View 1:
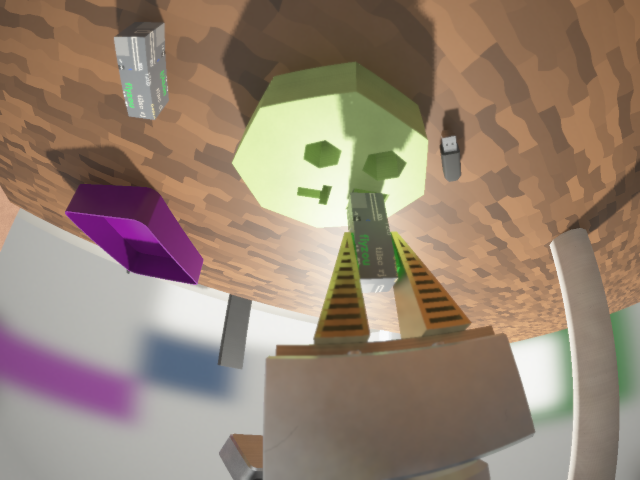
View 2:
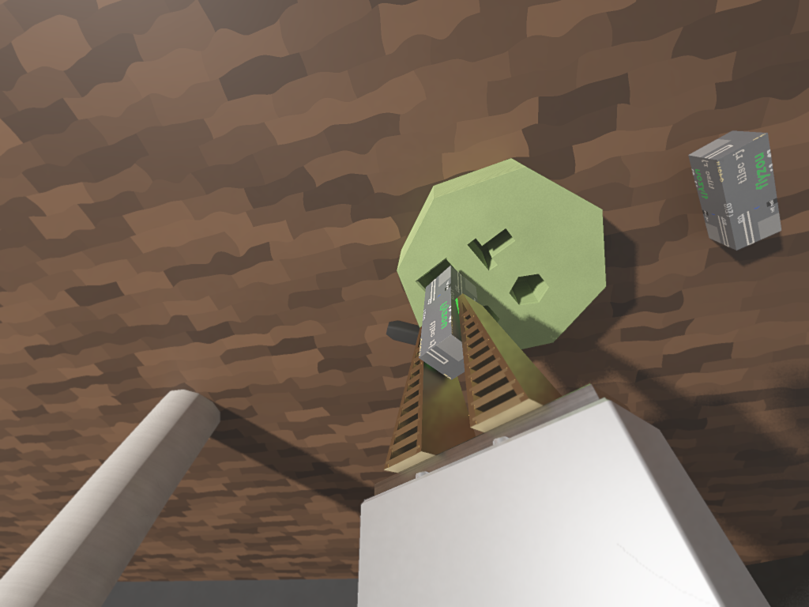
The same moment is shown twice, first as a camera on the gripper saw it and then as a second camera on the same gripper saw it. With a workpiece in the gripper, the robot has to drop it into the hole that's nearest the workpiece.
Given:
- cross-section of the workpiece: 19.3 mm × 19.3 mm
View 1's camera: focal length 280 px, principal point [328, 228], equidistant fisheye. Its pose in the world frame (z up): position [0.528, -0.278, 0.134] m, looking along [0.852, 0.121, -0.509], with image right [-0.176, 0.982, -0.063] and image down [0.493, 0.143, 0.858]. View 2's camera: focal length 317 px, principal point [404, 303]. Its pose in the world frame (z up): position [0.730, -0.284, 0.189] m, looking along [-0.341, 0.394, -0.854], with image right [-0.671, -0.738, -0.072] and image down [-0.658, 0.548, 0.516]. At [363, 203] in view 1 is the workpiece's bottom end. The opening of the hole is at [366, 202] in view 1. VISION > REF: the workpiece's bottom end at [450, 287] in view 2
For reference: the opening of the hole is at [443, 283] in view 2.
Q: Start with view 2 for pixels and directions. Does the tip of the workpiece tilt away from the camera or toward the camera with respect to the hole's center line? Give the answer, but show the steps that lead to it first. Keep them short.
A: Tip at [450, 287]
50 mm back along its center line: [451, 353]
If it were straight, that would be at [456, 344]
The difference has a component of 9.3 px away from the camera
At about 1.87 px/mm, that's 9.3 / 1.87 = 5.0 mm
Its tail end leans asin(5.0 / 50) = 6° that way, so its tip points toward the camera
Answer: Toward
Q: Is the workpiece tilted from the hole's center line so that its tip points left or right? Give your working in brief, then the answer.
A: Tip at [450, 287]
50 mm back along its center line: [451, 353]
If it were straight, that would be at [456, 344]
The difference has a component of 6.3 px left
At about 2.41 px/mm, that's 6.3 / 2.41 = 2.6 mm
Its tail end leans asin(2.6 / 50) = 3° that way, so its tip points right
Answer: Right
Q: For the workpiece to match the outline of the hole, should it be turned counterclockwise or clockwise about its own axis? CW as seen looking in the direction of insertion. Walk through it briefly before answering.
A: Across its tip, its midline runs from [438, 297] to [463, 276]
Matched to the hole, that would run from [436, 295] to [464, 277]
So it's rolled about 7° counterclockwise
Answer: Clockwise
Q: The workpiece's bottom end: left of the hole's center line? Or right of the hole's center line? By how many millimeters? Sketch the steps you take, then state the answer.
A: Tip at [450, 287], hole at [443, 283]
Gap along the axis ≈ 3.2 mm
Pushed straight in, it lands at [450, 284]
Its miss has a component of 6.9 px right
Scale that way ≈ 1.81 px/mm
Offset = 6.9 / 1.81 = 3.8 mm
Answer: 3.8 mm right
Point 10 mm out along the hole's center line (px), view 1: [366, 215]
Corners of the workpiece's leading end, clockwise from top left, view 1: [349, 192], [382, 192], [376, 212], [346, 212]
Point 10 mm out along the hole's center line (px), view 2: [443, 292]
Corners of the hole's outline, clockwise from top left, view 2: [417, 281], [446, 259], [469, 285], [440, 305]
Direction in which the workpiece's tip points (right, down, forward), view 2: [0.11, -0.60, 0.79]
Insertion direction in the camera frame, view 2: [0.07, -0.52, 0.85]
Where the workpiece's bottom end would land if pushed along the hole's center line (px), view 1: [363, 198]
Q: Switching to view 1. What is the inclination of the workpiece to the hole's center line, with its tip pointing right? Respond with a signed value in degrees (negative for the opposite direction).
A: -6
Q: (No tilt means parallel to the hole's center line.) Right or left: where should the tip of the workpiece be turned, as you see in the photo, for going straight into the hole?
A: right
